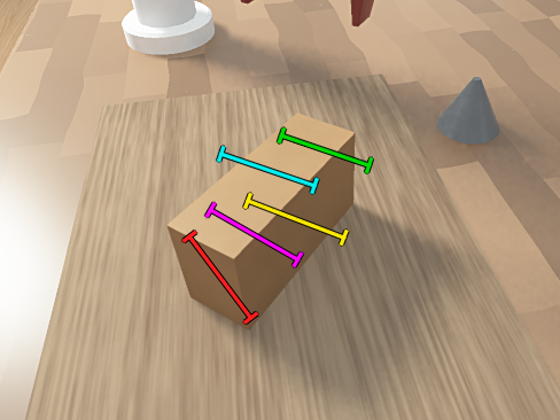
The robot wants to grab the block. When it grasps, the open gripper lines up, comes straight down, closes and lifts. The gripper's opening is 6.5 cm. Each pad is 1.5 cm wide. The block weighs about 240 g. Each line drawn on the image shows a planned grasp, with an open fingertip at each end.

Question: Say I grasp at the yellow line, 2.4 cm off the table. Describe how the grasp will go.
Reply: It's held firmly, and lifts cleanly.
